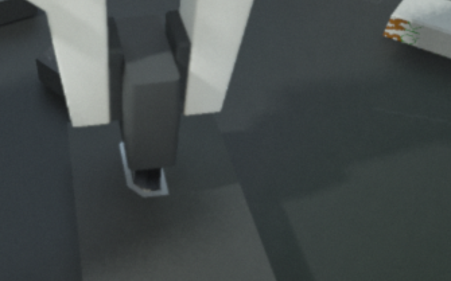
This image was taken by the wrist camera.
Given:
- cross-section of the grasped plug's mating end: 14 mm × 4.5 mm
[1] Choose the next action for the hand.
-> It's lined up and straight, so guide it straight in.
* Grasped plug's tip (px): (142, 162)
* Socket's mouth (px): (141, 162)
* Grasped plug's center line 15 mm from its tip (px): (143, 106)
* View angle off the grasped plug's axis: 40.6 deg
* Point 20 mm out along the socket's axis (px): (144, 85)

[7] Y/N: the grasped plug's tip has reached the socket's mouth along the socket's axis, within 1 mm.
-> Yes
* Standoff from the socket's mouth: 0.2 mm
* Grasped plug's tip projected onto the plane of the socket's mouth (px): (142, 163)
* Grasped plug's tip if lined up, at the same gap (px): (141, 161)
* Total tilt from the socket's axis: 0.2 deg
